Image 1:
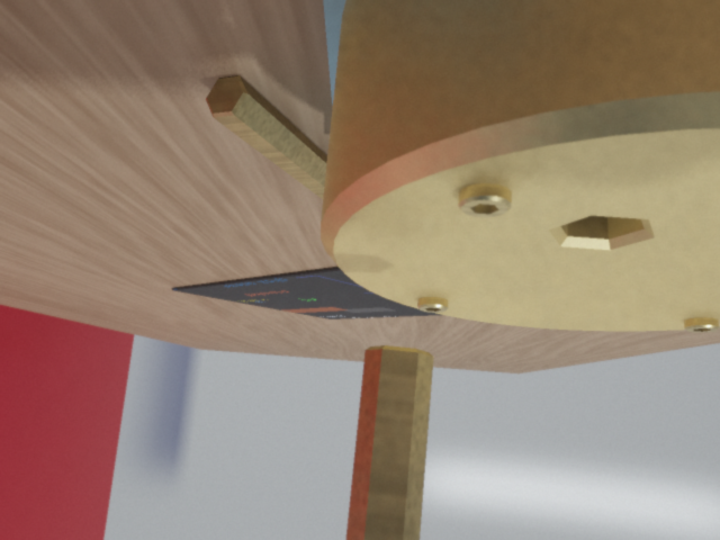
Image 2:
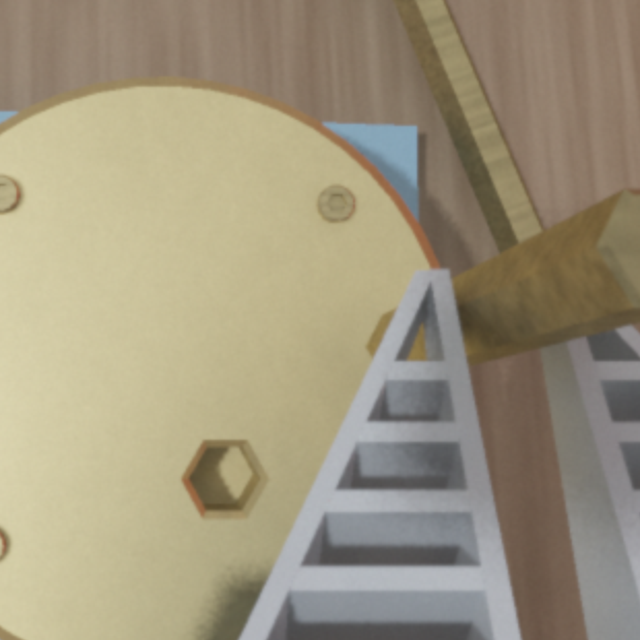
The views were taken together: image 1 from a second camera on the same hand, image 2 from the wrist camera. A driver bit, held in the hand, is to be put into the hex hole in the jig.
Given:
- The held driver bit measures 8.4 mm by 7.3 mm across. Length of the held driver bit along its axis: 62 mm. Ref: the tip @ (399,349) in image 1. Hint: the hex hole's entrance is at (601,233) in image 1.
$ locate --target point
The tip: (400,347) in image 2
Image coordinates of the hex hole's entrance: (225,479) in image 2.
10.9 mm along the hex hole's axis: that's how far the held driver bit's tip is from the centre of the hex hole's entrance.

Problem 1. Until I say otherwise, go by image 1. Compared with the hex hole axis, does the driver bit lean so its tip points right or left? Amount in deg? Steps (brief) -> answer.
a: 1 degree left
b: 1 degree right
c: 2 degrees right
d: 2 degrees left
Tip at (399,349)
20 mm back along its center line: (384,522)
If it were straight, that would be at (389,524)
The difference has a component of 6.3 px left
At about 8.68 px/mm, that's 6.3 / 8.68 = 0.7 mm
Its back end leans asin(0.7 / 20) = 2° that way, so its tip points right
So: c
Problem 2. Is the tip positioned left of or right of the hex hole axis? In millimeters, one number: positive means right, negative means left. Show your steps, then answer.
Tip at (399,349), hex hole at (601,233)
Gap along the axis ≈ 10.9 mm
Pushed straight in, it lands at (404,264)
Its miss has a component of 193.6 px left
Scale that way ≈ 8.92 px/mm
Offset = 193.6 / 8.92 = 21.7 mm
So: -21.7
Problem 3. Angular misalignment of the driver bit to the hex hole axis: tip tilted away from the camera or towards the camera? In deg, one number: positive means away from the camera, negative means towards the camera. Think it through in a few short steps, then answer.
If it were straight, the driver bit would be seen about 81° from end-on
It's seen about 84° from end-on
Its back end leans 84 - 81 = 3° away from the camera, so its tip points towards the camera
So: -3
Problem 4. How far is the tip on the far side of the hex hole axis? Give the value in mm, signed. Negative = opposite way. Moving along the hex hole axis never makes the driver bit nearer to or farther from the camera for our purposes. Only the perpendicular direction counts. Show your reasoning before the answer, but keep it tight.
Tip at (399,349), hex hole at (601,233)
Gap along the axis ≈ 10.9 mm
Pushed straight in, it lands at (404,264)
Its miss has a component of 32.4 px away from the camera
Scale that way ≈ 2.76 px/mm
Offset = 32.4 / 2.76 = 11.7 mm
So: 11.7
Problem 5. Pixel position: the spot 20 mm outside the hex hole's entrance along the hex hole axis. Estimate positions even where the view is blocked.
(608,436)
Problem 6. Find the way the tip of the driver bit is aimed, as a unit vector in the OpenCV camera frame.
[0.10, -0.97, 0.22]
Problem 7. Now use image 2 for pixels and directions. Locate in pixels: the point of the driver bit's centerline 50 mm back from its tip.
(581,278)
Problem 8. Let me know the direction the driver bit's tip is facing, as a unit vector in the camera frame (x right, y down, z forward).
[-0.12, 0.18, 0.97]
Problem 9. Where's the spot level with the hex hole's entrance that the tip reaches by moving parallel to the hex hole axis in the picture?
(379,350)
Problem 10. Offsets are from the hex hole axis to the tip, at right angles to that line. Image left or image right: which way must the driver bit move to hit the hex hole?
Image left
